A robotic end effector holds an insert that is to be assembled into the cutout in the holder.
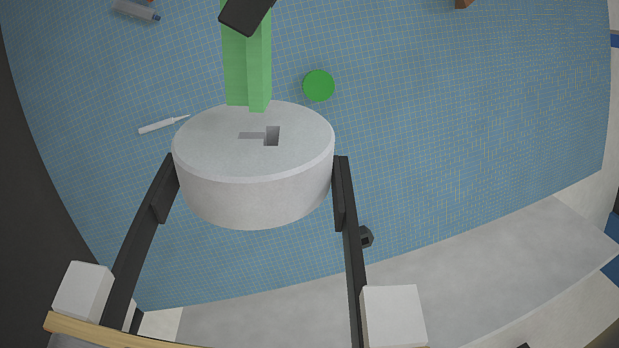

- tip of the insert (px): [248, 103]
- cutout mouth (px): [258, 135]
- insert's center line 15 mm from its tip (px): [245, 61]
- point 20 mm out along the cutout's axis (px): [256, 81]
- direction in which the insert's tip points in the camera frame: [-0.04, 0.81, 0.59]
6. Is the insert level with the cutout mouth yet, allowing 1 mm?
no
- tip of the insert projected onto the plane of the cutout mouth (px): [249, 131]
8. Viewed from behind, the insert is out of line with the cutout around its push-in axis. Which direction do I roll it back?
Counterclockwise
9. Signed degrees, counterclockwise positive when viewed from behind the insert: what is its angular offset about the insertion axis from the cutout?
-7
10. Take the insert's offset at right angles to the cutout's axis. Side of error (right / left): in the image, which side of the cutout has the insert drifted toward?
Left
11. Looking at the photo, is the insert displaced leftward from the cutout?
Yes
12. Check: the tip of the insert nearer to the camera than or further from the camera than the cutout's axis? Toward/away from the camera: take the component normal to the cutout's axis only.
further
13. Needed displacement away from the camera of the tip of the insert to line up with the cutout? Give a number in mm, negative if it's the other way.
-3
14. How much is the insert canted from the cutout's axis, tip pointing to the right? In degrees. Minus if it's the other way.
0
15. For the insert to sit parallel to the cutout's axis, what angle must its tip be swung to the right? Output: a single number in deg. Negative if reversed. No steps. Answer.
0
